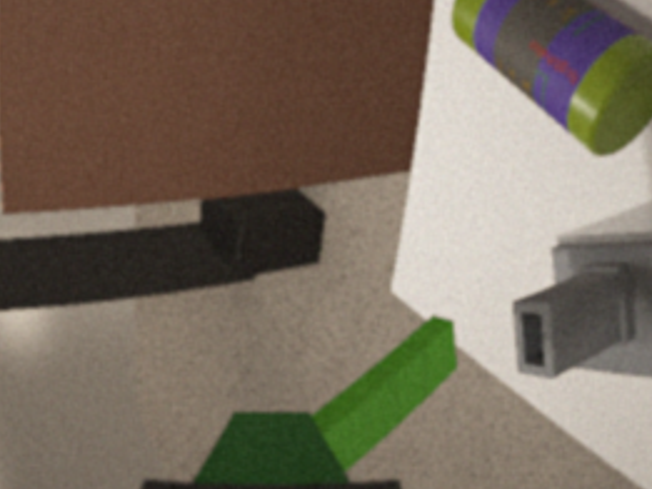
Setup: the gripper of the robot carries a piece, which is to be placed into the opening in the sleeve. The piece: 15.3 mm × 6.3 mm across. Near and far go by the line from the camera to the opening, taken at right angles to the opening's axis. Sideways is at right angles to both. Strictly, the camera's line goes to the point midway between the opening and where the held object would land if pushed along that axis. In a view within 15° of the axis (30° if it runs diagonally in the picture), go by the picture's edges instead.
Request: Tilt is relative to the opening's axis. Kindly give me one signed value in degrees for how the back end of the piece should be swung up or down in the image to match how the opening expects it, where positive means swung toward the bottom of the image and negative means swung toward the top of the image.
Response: -19°
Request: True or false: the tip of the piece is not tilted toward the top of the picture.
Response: False
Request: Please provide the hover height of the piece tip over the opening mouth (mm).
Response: 42 mm
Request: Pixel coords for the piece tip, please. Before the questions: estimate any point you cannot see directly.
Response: x=446, y=341
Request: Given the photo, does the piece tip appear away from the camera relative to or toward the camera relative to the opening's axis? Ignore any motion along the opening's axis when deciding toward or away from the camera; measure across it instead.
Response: Toward
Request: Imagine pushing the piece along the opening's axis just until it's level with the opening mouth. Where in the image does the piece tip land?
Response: x=554, y=298
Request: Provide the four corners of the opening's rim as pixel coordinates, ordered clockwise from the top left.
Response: x=520, y=312, x=541, y=314, x=544, y=367, x=524, y=364
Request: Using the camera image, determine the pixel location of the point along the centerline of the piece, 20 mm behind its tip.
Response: x=397, y=385
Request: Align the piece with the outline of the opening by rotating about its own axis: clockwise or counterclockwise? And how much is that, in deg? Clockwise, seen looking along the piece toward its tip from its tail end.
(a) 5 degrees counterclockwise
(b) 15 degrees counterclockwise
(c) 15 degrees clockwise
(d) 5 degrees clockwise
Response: b
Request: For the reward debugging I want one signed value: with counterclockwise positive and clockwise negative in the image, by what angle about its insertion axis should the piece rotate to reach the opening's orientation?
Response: 15°
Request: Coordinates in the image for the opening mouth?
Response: x=532, y=339
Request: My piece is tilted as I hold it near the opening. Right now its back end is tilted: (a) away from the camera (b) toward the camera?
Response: b
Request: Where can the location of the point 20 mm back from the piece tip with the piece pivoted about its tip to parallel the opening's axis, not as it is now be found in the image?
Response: x=380, y=363
